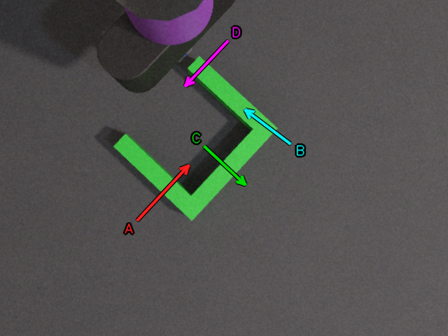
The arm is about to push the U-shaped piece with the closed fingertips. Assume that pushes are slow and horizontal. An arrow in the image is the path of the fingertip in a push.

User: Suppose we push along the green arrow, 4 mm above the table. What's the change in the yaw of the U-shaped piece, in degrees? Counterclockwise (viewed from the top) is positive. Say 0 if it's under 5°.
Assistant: 0
